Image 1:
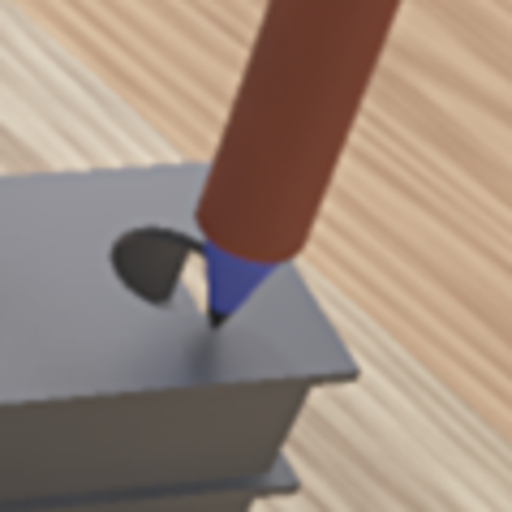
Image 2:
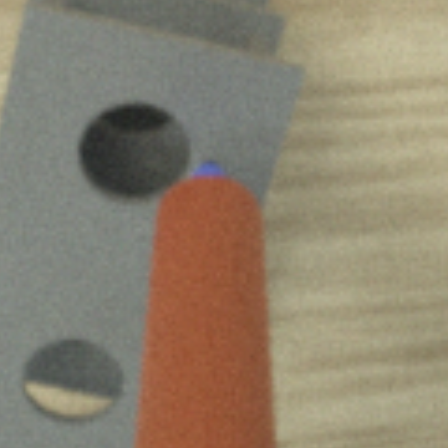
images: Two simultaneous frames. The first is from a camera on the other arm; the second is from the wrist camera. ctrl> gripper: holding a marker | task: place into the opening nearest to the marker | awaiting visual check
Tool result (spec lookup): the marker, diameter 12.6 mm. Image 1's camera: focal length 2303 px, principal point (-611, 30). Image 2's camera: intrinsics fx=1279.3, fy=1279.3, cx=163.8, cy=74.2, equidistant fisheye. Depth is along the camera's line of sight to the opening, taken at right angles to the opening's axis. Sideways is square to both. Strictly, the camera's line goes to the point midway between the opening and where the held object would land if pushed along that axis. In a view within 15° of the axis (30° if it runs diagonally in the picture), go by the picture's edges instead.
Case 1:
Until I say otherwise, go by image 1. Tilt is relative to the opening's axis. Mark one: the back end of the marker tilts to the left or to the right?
left

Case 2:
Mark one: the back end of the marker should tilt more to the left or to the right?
right

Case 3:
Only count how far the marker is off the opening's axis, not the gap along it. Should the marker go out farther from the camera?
Yes

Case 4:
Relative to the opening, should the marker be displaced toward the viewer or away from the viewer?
Away from the viewer

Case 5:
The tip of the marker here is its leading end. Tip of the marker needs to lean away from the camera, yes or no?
Yes

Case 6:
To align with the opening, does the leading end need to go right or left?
left
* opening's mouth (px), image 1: (170, 269)
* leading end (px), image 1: (213, 326)
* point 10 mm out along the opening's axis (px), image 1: (194, 211)
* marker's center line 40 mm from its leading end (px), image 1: (310, 65)
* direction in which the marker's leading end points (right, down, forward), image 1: [-0.04, 0.79, 0.61]
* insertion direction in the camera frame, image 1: [-0.08, 0.76, 0.65]
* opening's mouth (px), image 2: (134, 154)
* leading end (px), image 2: (209, 163)
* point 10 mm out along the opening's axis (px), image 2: (134, 189)
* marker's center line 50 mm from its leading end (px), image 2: (206, 390)
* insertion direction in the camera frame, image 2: [-0.02, -0.36, 0.93]
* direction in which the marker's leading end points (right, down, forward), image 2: [0.04, -0.37, 0.93]
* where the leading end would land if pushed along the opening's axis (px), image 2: (209, 163)
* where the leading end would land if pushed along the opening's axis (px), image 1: (213, 327)

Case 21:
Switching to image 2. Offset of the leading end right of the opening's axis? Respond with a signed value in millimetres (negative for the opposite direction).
9.5

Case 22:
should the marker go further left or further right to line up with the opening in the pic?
further left
